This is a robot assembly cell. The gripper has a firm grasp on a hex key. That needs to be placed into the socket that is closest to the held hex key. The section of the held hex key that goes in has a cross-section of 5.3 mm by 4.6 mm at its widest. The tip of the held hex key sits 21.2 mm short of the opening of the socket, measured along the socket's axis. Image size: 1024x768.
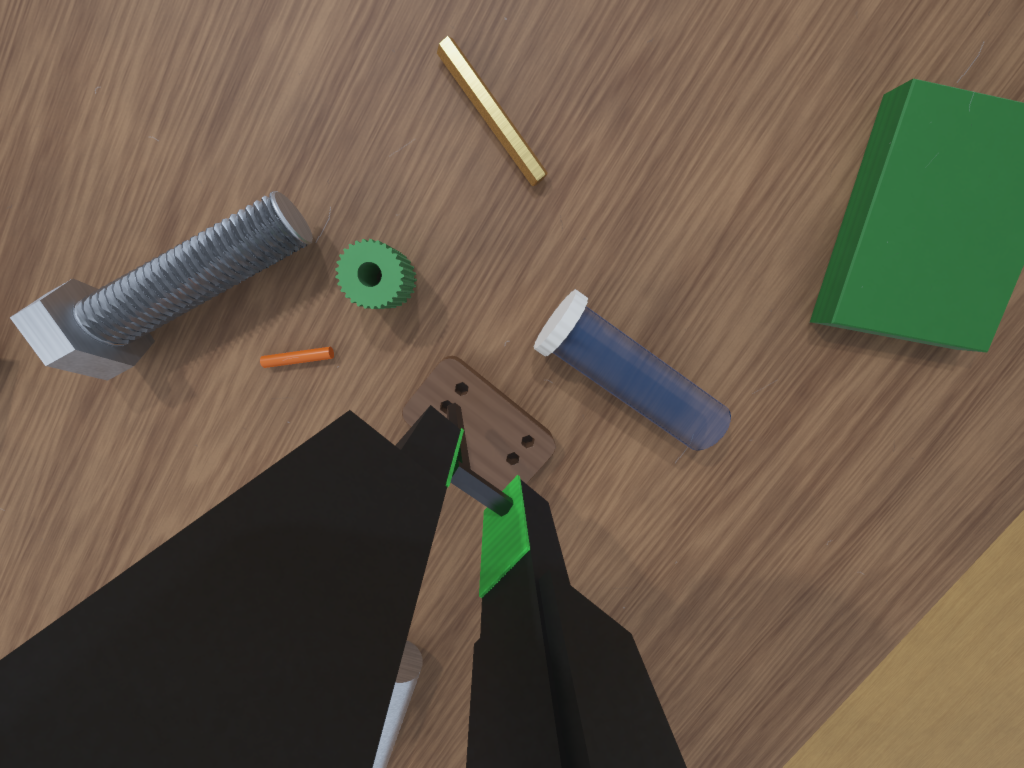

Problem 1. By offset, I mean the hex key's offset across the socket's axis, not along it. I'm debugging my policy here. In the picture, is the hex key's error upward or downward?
Downward
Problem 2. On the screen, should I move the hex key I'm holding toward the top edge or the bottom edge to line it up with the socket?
top
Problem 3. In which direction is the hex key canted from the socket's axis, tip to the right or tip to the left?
left
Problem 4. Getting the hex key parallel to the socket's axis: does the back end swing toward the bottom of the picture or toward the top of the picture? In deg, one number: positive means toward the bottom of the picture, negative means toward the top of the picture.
-7
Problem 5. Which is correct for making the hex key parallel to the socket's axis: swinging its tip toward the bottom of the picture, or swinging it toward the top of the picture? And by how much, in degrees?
7 degrees down
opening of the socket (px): (461, 389)
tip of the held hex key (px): (453, 409)
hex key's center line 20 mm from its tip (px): (456, 433)
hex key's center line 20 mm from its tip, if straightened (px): (446, 426)
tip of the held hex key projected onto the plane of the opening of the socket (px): (459, 395)
